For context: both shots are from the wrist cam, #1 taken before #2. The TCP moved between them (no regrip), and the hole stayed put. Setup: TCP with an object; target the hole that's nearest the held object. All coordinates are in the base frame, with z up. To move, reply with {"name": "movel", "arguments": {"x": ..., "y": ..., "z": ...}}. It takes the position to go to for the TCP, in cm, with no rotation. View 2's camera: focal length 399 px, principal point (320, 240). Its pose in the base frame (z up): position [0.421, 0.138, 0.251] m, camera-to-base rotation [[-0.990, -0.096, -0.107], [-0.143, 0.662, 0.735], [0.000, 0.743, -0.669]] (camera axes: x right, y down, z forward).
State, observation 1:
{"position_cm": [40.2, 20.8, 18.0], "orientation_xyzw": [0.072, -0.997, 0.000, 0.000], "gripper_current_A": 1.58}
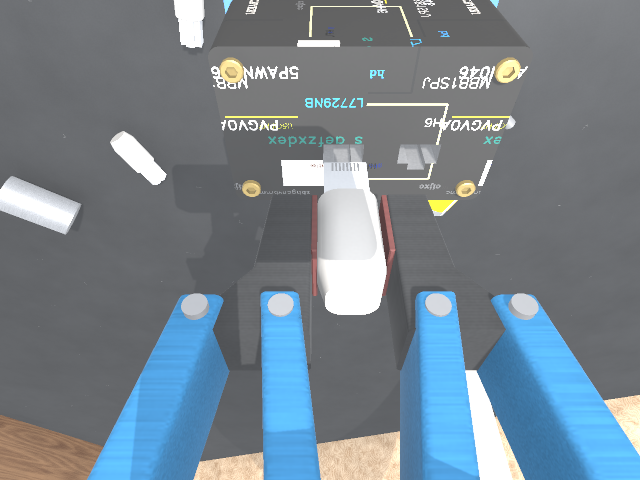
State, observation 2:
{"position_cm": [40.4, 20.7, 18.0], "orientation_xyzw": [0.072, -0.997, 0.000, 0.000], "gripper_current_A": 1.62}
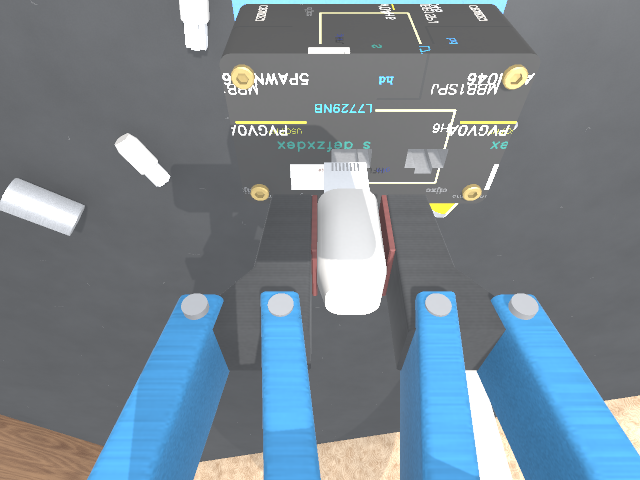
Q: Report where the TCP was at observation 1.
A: [40.2, 20.8, 18.0]
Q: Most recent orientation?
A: [0.072, -0.997, 0.000, 0.000]
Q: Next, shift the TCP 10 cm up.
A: {"name": "movel", "arguments": {"x": 40.4, "y": 20.7, "z": 28.0}}
